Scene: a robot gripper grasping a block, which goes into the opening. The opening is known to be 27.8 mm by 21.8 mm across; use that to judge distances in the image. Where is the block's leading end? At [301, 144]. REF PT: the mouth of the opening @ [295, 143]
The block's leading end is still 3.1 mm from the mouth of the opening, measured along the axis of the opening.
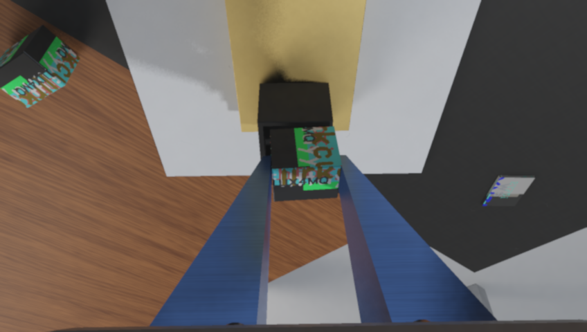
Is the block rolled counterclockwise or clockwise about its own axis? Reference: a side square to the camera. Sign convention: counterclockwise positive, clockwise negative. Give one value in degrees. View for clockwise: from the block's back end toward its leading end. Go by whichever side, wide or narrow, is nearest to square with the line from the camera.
-5.9

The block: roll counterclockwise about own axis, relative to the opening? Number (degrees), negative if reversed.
-0.2

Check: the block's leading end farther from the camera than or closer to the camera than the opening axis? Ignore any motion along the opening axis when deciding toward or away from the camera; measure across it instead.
closer

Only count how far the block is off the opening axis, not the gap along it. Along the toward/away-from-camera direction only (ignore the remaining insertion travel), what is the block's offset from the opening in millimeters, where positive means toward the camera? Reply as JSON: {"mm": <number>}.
{"mm": 2.5}

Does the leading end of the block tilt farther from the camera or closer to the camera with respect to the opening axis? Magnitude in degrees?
1.2° closer

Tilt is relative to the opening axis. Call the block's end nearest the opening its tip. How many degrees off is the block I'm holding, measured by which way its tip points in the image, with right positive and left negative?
-3.3°

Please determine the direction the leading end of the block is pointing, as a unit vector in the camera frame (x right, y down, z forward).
[-0.08, -0.76, 0.65]

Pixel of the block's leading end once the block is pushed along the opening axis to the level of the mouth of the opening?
[301, 139]
